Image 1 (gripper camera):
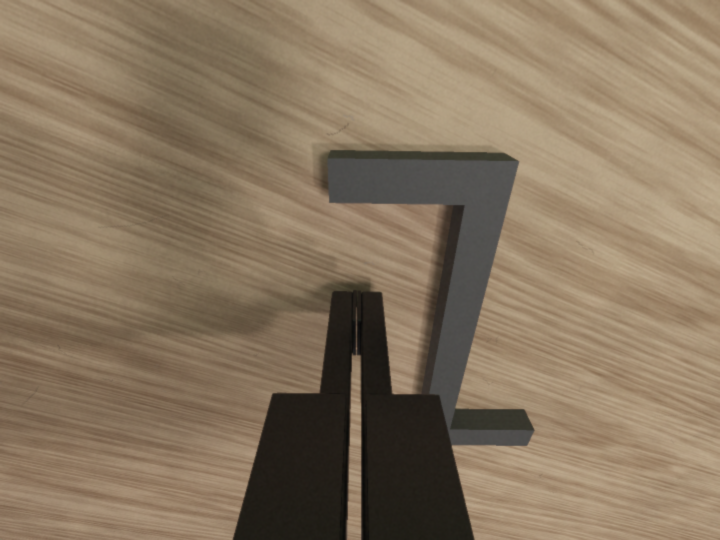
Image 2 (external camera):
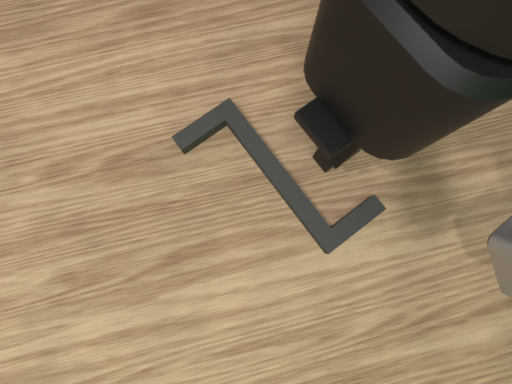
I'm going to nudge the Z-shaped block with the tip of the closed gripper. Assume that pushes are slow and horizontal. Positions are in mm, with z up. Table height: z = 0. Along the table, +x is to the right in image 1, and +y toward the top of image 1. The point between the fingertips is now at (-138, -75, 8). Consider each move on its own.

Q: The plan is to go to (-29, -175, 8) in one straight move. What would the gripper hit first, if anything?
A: The Z-shaped block

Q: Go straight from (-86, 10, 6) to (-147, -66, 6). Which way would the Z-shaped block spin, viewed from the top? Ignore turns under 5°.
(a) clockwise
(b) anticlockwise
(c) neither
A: b

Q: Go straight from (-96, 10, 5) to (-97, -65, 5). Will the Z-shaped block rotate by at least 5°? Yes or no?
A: No

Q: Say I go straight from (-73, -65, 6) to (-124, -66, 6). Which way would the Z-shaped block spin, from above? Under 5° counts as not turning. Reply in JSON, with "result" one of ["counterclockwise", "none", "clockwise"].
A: {"result": "counterclockwise"}

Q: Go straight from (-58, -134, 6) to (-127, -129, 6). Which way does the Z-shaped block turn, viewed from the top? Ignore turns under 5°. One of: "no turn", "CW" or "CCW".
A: CW

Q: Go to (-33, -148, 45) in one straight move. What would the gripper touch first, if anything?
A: Nothing

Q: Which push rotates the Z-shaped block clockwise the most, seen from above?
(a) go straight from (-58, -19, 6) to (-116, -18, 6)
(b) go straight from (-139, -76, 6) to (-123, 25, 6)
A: (b)
